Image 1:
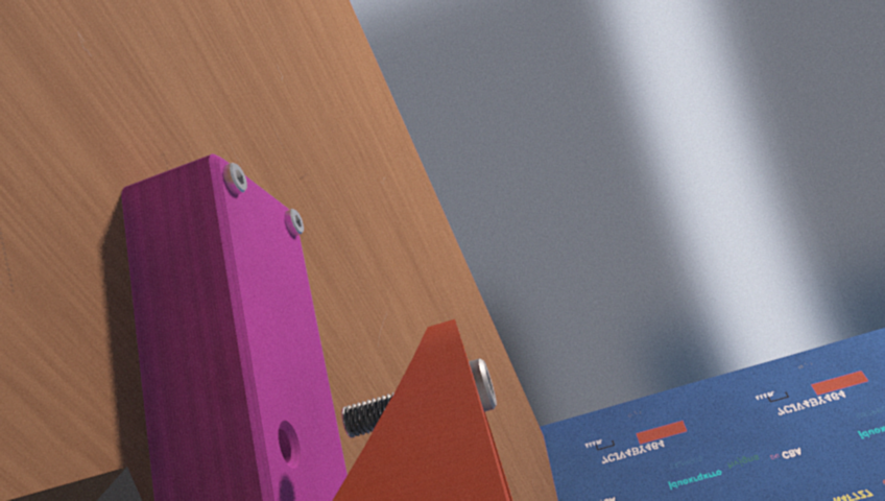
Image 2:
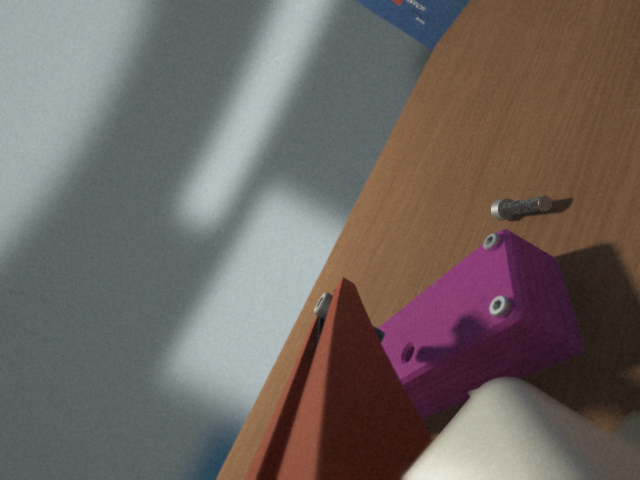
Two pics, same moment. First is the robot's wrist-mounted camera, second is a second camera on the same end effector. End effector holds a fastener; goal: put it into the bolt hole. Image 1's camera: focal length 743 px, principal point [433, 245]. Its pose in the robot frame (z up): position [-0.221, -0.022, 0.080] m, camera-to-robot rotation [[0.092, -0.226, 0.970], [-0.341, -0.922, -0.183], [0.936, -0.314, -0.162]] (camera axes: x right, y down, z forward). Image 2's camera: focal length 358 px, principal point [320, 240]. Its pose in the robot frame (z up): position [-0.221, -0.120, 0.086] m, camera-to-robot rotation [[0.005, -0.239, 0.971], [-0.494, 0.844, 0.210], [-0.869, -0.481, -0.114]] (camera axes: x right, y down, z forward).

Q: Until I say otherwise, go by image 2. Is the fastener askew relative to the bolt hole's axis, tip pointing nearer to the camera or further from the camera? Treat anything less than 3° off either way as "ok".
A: ok
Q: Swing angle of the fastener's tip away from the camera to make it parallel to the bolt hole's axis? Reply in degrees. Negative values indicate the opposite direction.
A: 1.7
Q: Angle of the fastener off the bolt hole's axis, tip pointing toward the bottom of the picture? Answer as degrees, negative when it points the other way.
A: 3.1
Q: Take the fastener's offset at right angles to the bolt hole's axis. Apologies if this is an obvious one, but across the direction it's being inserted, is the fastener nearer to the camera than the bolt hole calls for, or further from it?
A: further
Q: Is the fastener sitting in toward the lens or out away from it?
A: out
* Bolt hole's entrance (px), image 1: [289, 444]
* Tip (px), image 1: [347, 422]
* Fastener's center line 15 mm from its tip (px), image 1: [425, 400]
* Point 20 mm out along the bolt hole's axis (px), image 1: [390, 414]
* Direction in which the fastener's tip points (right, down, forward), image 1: [-0.95, 0.29, 0.11]
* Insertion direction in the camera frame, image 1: [-0.94, 0.31, 0.16]
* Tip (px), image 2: [380, 338]
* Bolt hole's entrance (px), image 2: [407, 352]
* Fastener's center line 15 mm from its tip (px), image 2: [347, 318]
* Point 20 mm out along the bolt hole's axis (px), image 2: [362, 329]
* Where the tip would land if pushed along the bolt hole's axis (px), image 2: [406, 352]
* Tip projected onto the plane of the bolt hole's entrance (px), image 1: [289, 439]
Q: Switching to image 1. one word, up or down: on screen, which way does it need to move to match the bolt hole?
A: down
